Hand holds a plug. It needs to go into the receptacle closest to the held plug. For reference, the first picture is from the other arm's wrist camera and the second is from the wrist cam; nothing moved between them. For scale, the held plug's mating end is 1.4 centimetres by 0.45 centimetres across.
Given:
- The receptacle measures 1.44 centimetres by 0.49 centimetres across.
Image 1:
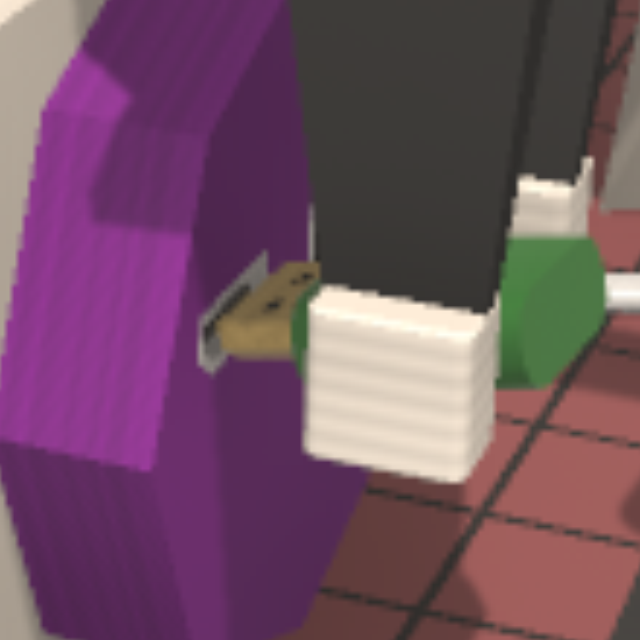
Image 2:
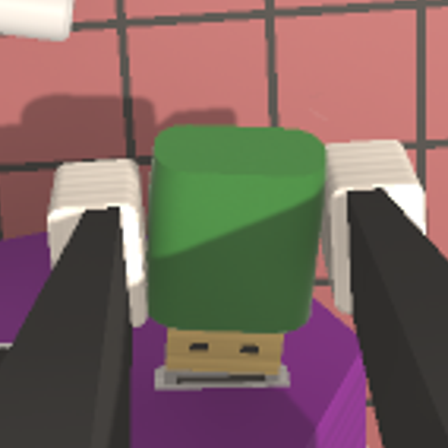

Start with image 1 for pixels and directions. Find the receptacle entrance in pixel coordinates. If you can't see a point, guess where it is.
(234, 316)
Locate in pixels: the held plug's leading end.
(254, 314)
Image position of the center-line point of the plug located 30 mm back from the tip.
(540, 311)
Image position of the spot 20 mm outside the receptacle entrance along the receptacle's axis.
(432, 356)
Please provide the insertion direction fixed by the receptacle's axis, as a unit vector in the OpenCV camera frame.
[-0.95, -0.17, 0.26]
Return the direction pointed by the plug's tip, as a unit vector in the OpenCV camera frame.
[-0.90, 0.03, 0.43]
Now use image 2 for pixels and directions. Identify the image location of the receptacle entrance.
(220, 373)
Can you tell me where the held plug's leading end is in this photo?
(221, 360)
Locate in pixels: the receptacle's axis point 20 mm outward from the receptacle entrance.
(215, 227)
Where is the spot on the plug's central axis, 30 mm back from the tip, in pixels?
(238, 167)
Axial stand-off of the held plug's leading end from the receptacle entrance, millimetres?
2.1 mm
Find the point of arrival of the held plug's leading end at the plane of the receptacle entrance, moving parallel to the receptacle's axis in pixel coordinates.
(222, 375)
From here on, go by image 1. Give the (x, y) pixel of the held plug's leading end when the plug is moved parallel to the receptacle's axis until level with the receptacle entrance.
(233, 309)
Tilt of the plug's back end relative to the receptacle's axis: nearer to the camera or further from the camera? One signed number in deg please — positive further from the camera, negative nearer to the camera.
-11.6
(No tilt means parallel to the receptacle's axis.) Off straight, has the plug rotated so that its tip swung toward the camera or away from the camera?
Away from the camera
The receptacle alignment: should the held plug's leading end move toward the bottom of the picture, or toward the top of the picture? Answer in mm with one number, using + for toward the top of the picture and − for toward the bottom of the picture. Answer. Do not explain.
-0.6
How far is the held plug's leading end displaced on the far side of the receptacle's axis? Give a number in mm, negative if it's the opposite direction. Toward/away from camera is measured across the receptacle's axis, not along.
-0.5
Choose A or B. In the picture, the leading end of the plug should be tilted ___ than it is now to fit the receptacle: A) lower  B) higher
B
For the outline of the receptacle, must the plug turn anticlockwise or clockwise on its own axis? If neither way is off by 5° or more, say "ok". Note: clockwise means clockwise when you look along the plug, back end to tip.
ok
